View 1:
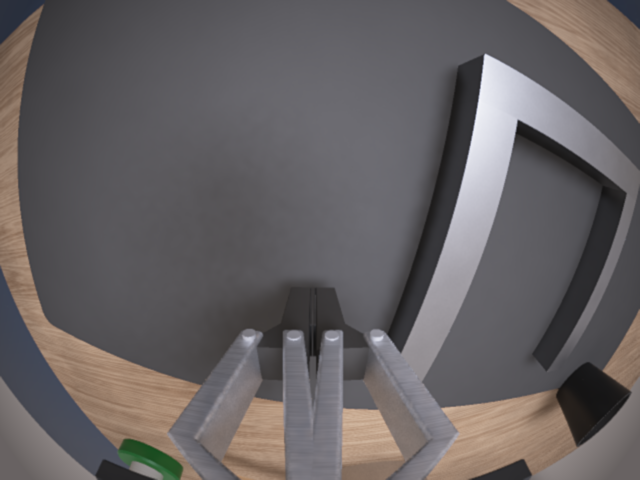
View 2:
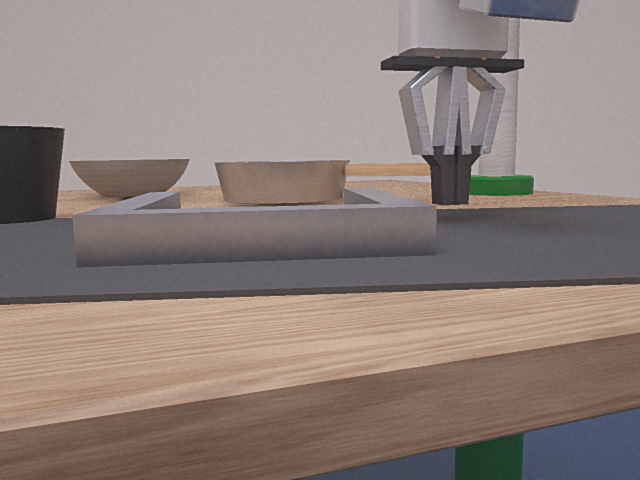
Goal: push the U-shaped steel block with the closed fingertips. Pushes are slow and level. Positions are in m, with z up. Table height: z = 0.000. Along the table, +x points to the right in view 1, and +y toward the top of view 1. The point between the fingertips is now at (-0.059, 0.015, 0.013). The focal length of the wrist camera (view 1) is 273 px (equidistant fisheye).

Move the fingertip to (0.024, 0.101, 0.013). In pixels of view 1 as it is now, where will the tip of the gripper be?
(497, 124)

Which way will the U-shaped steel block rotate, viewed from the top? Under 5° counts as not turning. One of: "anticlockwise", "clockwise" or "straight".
clockwise
